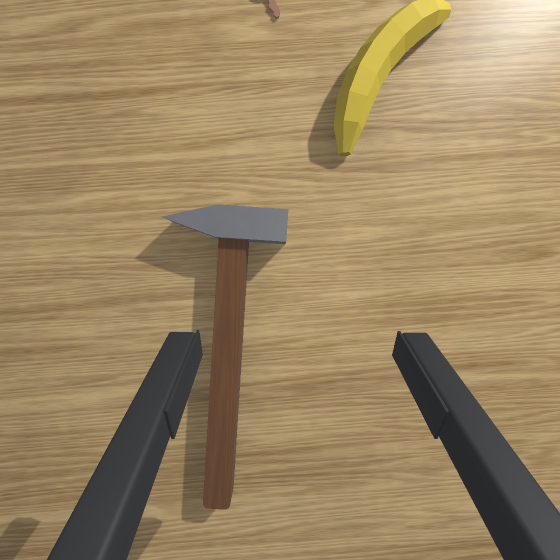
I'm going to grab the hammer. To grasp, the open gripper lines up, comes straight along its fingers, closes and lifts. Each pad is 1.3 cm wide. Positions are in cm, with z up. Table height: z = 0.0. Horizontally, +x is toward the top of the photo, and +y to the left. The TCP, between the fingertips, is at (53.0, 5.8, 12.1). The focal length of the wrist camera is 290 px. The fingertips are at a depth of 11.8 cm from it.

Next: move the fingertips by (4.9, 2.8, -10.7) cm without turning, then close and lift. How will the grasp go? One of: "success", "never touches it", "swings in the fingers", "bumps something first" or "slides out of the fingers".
success
